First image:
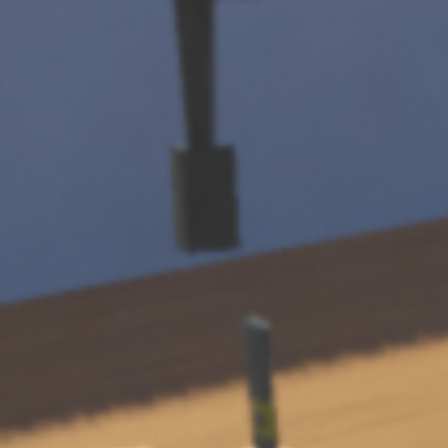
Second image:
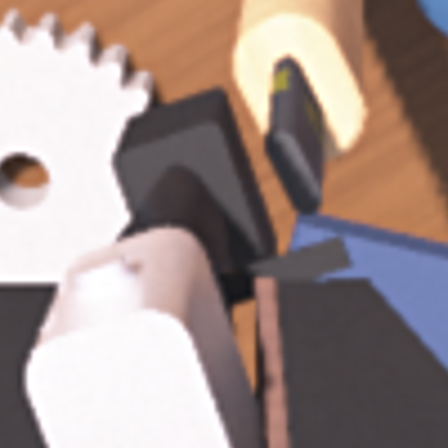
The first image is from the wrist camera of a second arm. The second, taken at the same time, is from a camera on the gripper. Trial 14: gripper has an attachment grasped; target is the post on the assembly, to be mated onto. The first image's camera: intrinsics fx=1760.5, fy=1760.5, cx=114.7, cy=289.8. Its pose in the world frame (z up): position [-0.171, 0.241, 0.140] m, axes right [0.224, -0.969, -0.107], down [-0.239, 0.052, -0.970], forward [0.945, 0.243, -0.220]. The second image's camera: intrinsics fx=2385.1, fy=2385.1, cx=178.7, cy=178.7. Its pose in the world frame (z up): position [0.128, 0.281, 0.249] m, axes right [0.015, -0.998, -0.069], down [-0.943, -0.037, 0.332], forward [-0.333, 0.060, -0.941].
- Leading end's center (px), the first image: [207, 248]
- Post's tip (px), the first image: [254, 323]
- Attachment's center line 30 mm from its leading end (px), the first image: [195, 37]
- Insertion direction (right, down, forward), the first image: [0.11, 0.97, 0.22]
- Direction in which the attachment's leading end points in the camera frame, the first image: [0.06, 0.99, 0.10]
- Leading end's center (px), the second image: [201, 179]
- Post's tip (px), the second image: [293, 173]
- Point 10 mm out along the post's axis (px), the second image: [290, 219]
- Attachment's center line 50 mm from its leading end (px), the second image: [163, 378]
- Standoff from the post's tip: 10.5 mm
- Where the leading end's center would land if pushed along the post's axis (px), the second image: [210, 133]
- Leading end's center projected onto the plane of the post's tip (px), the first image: [214, 319]

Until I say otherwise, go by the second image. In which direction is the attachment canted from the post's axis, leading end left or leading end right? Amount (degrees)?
Left, 0.3°

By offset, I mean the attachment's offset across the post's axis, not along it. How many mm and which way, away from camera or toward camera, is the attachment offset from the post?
2.4 mm toward the camera.

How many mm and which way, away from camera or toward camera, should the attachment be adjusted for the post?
2.4 mm away from the camera.

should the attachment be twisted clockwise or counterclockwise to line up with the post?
counterclockwise

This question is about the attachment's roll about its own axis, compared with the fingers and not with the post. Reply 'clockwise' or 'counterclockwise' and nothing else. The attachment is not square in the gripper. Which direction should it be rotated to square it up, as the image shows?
clockwise

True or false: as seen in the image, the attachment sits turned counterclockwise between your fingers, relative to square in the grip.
True

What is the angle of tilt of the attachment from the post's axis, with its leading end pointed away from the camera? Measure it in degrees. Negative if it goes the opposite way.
7.8

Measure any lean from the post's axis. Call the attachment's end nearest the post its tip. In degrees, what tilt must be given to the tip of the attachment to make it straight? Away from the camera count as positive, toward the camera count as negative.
-7.8°
